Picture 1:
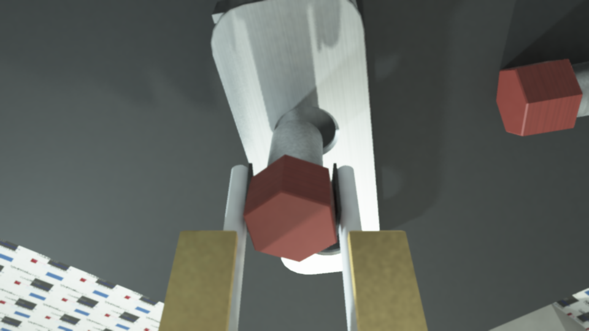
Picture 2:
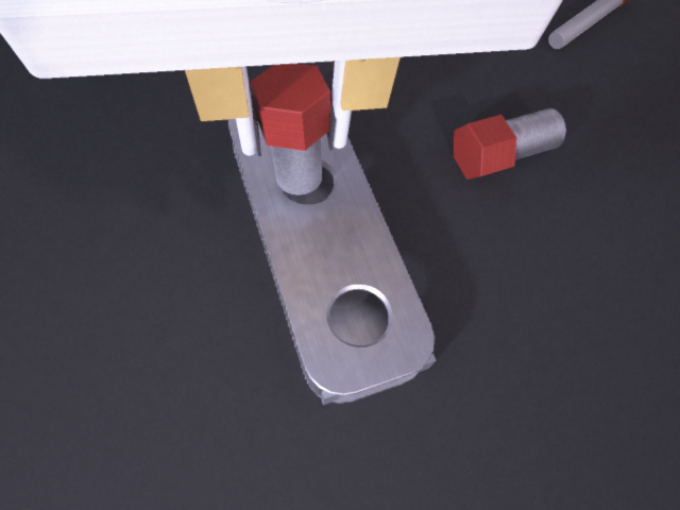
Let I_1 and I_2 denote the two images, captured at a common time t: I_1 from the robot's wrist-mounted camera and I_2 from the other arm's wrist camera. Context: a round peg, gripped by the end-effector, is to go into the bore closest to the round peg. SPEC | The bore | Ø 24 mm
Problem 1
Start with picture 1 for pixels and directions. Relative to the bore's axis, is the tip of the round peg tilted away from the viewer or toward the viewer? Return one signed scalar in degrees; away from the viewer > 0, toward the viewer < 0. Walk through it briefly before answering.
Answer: Tip at (297, 139)
50 mm back along its center line: (291, 225)
If it were straight, that would be at (298, 236)
The difference has a component of 10.7 px toward the viewer
At about 2.15 px/mm, that's 10.7 / 2.15 = 5.0 mm
Its rear end leans asin(5.0 / 50) = 6° that way, so its tip points away from the viewer
=> 6
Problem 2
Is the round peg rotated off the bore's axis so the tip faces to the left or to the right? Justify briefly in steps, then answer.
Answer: Tip at (297, 139)
50 mm back along its center line: (291, 225)
If it were straight, that would be at (298, 236)
The difference has a component of 6.6 px to the left
At about 3.28 px/mm, that's 6.6 / 3.28 = 2.0 mm
Its rear end leans asin(2.0 / 50) = 2° that way, so its tip points to the right
=> right
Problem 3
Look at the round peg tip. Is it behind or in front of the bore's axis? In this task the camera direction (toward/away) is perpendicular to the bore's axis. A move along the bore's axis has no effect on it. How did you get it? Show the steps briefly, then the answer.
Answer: Picture 1: tip at (297, 139), bore at (306, 133)
Picture 2: tip at (299, 179), bore at (307, 180)
Let g be the gap along the axis, d the offset away from picture 1's camera, and s the offset to the right in picture 1
s ≈ -4.0 mm
In picture 1 it looks 2.1 mm out along the axis: 0.59 g + 0.81 d + 0.02 s = 2.1
In picture 2 it looks 0.0 mm out along the axis: 0.58 g - 0.81 d + 0.13 s = 0.0
Solving: g = 2.3 mm, d = 1.0 mm
=> behind
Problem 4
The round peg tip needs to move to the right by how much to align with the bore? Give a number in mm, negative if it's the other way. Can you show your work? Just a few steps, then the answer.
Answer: Tip at (297, 139), bore at (306, 133)
Gap along the axis ≈ 2.3 mm
Pushed straight in, it lands at (297, 136)
Its miss has a component of 9.7 px to the left
Scale that way ≈ 2.46 px/mm
Offset = 9.7 / 2.46 = 3.9 mm
=> 3.9
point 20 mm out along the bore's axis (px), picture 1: (308, 166)
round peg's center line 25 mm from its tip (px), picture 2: (295, 139)
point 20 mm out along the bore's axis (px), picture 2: (308, 152)
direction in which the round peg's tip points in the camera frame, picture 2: [0.00, 0.53, 0.85]
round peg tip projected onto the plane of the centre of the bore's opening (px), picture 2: (299, 182)
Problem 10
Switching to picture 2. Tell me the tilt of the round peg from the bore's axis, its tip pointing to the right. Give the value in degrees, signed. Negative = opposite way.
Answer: 3
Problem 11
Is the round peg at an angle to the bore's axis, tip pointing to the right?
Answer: yes
